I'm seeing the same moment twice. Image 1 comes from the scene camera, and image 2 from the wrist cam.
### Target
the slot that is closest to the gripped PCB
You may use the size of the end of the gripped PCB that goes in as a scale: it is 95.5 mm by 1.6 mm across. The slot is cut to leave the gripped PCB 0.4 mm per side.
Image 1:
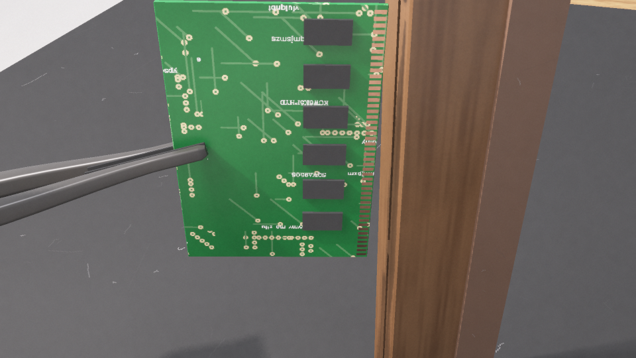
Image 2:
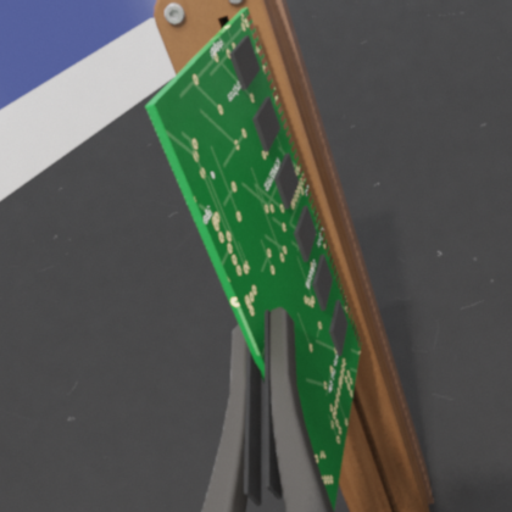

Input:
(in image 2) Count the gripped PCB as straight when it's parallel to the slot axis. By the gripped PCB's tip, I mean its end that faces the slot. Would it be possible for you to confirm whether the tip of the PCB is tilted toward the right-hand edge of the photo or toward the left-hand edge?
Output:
It is tilted toward the right-hand edge.
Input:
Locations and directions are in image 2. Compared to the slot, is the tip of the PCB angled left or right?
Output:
Right.
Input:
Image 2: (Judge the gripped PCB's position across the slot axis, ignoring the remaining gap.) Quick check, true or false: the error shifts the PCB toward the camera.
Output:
True
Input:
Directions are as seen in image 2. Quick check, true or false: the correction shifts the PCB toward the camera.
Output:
False
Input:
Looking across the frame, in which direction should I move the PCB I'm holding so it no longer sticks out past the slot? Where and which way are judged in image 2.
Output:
To the left.
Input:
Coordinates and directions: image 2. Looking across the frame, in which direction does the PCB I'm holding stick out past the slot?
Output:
To the right.
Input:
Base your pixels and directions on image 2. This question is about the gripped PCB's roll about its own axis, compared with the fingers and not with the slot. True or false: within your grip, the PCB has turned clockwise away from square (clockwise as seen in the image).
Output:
True
